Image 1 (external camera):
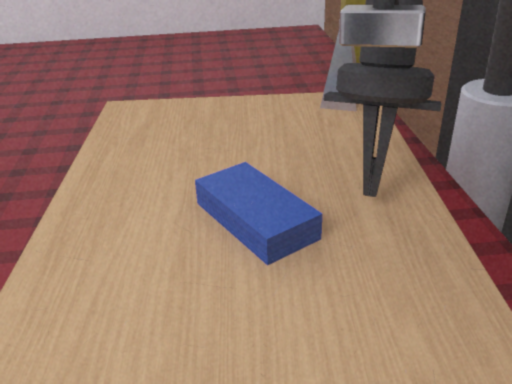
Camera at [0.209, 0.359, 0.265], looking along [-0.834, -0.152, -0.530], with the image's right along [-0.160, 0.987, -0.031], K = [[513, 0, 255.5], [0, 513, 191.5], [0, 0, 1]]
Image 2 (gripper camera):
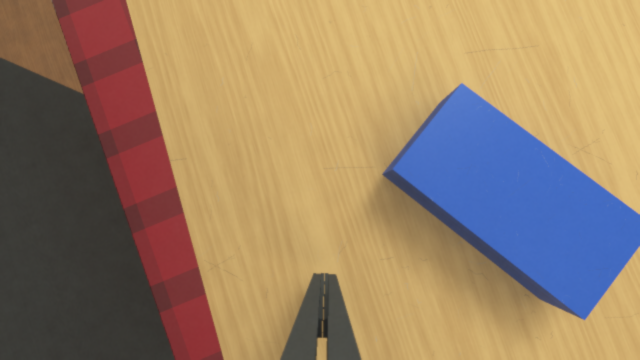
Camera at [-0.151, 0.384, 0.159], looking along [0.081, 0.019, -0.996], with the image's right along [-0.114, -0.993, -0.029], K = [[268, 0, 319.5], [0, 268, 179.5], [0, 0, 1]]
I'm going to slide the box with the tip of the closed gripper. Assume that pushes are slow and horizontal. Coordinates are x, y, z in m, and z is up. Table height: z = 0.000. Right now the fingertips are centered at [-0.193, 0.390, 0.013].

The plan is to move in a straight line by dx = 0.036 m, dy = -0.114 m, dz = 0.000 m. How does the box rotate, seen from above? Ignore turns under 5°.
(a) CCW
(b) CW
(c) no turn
c

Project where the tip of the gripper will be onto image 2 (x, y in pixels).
[528, 188]
